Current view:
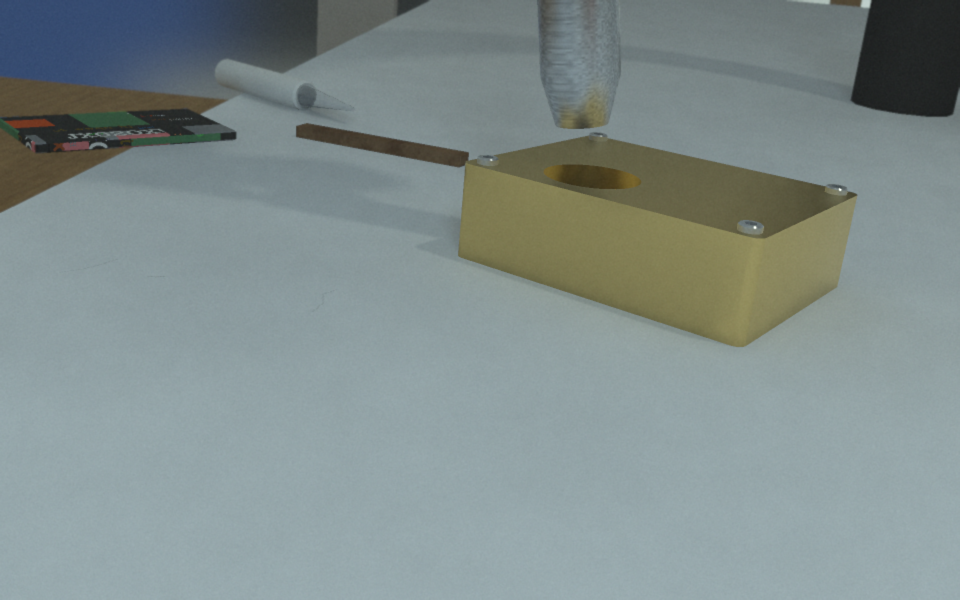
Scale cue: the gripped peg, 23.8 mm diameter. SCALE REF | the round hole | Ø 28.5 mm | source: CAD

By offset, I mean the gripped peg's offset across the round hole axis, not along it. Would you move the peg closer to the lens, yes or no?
Yes
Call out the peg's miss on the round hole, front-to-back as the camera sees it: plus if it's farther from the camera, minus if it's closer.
+17 mm
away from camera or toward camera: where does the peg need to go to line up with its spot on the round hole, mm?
toward camera, 17 mm
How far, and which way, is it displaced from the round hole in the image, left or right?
5 mm left
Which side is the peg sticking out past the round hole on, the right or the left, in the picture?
left
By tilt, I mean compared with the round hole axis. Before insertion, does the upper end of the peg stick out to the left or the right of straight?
left
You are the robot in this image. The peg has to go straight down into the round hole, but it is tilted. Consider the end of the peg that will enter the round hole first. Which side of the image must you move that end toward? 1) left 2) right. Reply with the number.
1
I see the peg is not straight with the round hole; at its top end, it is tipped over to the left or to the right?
It is tipped to the left.
